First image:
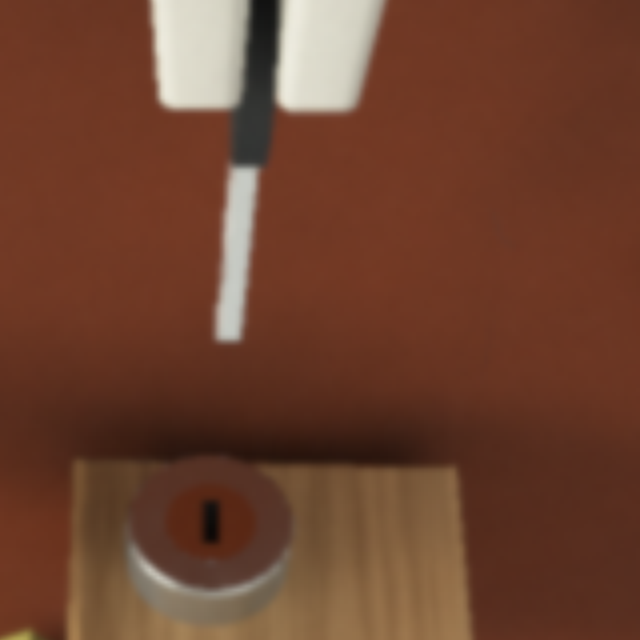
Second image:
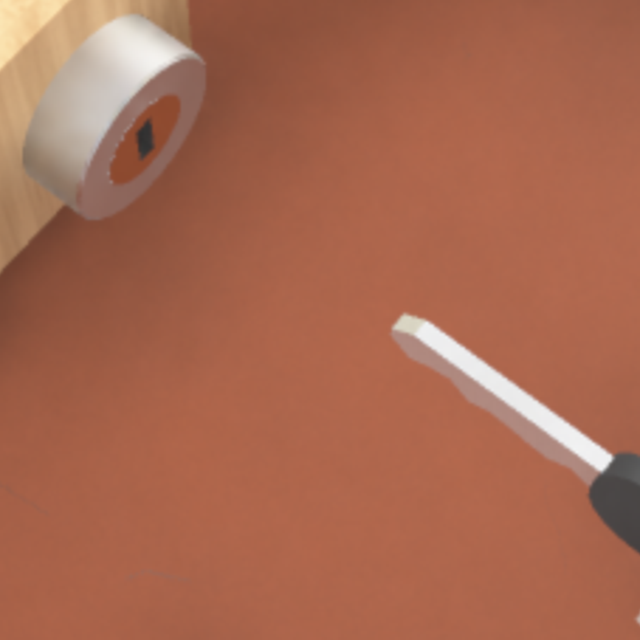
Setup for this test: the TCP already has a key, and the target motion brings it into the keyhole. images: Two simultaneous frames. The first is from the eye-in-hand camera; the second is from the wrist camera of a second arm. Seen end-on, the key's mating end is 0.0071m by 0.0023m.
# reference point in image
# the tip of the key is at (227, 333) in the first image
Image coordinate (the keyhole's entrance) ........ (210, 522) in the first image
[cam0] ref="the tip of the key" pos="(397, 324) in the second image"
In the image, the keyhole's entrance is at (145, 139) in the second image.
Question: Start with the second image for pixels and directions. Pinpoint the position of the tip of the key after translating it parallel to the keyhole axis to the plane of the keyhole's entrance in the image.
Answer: (145, 140)
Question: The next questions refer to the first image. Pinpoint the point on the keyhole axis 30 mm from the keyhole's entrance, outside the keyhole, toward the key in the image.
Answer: (223, 381)
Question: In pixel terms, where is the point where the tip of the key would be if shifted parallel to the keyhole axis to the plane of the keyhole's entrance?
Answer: (210, 521)
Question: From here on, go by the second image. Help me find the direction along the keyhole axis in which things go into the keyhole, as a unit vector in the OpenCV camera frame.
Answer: [-0.78, -0.59, 0.22]
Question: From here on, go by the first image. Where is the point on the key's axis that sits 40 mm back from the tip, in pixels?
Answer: (255, 33)
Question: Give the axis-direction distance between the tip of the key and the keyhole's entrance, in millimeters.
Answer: 38.4 mm
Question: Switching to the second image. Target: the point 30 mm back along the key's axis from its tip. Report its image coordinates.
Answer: (609, 480)
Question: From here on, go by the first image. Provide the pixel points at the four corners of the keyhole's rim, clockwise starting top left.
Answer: (201, 500), (219, 500), (220, 544), (201, 544)
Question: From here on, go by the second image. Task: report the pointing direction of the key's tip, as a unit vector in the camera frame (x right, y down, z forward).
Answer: [-0.78, -0.59, 0.22]
